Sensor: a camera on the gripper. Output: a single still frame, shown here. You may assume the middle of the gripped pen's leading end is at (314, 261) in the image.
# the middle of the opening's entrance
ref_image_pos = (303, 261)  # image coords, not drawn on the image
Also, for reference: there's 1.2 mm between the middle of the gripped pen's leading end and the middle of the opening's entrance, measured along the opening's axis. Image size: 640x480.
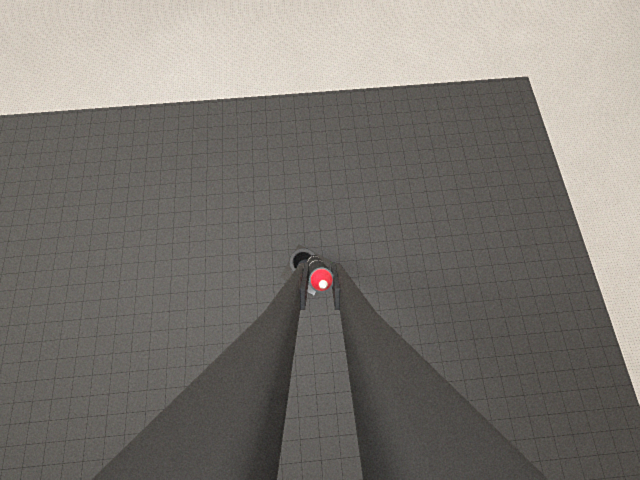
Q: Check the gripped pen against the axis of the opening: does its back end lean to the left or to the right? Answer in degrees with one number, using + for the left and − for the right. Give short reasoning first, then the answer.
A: Lower end at (314, 261)
50 mm back along its center line: (316, 268)
If it were straight, that would be at (312, 247)
The difference has a component of 5.0 px to the right
At about 1.78 px/mm, that's 5.0 / 1.78 = 2.8 mm
Its back end leans asin(2.8 / 50) = 3° that way, so its lower end points to the left
Answer: -3
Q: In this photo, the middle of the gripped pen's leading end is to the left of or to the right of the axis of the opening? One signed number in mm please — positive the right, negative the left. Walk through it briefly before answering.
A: Lower end at (314, 261), opening at (303, 261)
Gap along the axis ≈ 1.2 mm
Pushed straight in, it lands at (314, 261)
Its miss has a component of 10.8 px to the right
Scale that way ≈ 1.33 px/mm
Offset = 10.8 / 1.33 = 8.1 mm
Answer: 8.1
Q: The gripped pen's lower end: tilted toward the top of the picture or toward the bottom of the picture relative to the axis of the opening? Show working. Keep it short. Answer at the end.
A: Lower end at (314, 261)
50 mm back along its center line: (316, 268)
If it were straight, that would be at (312, 247)
The difference has a component of 21.2 px toward the bottom of the picture
At about 1.76 px/mm, that's 21.2 / 1.76 = 12.0 mm
Its back end leans asin(12.0 / 50) = 14° that way, so its lower end points toward the top of the picture
Answer: Up
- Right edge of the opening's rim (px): (313, 261)
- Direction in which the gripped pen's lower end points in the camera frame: [-0.06, 0.00, 1.00]
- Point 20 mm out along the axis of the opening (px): (301, 256)
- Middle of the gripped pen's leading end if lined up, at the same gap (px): (303, 261)
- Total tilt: 14 degrees
